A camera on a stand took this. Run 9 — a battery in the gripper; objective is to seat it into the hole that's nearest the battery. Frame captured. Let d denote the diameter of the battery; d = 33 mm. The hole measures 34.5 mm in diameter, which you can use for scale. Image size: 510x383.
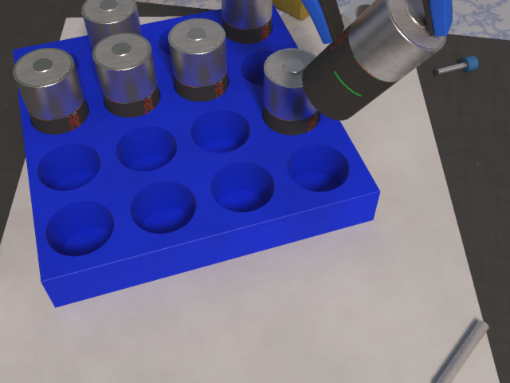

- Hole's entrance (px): (318, 167)
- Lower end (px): (329, 90)
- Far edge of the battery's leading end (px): (334, 66)
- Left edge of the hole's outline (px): (287, 163)
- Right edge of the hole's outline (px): (349, 170)
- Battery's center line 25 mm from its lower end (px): (362, 63)
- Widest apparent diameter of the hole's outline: 63 px
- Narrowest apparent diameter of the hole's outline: 47 px
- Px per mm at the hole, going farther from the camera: 1.4
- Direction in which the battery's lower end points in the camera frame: [-0.49, 0.37, 0.79]
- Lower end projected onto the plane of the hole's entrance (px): (321, 160)

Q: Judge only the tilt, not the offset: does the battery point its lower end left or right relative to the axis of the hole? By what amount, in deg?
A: 31 degrees left

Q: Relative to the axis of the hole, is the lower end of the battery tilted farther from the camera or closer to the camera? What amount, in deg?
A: 8 degrees farther

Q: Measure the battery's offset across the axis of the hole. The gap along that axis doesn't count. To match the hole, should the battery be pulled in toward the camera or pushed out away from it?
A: Pulled in
